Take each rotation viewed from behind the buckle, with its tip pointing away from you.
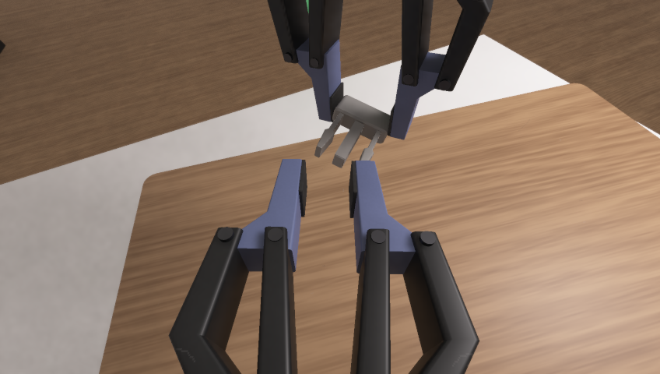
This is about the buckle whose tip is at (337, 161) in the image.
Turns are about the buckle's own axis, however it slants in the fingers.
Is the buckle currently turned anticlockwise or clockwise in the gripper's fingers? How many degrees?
Anticlockwise, 16°
